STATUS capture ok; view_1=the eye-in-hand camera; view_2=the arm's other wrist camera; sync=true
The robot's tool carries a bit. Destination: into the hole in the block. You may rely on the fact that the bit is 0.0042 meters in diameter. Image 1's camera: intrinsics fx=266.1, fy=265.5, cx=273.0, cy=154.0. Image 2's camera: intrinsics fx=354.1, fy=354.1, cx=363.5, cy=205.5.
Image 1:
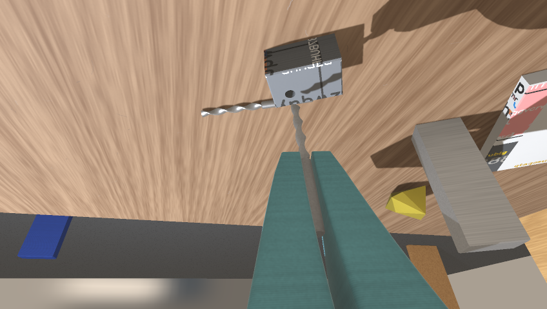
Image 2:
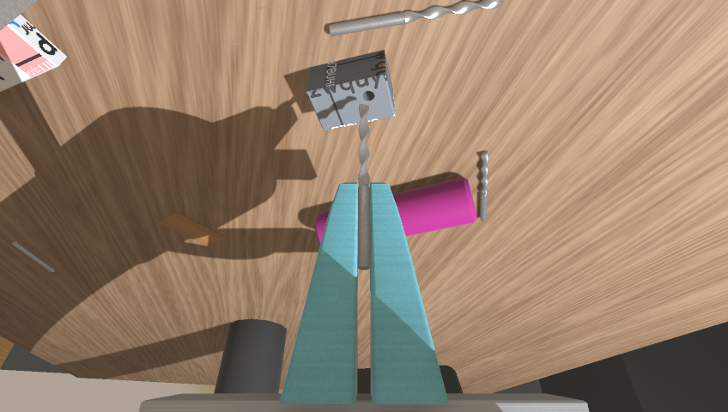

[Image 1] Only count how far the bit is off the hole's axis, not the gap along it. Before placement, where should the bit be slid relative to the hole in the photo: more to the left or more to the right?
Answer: It should be slid more to the left.
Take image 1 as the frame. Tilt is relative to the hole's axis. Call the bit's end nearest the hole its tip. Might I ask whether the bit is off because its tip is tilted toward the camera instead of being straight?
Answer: No
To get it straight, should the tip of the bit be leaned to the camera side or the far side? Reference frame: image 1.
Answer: Lean it 13° to the camera side.
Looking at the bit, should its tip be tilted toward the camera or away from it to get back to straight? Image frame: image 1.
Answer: toward
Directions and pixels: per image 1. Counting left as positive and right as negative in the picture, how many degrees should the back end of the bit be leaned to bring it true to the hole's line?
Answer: 2°
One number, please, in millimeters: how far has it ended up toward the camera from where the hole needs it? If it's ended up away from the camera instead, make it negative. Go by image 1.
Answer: -1.0 mm
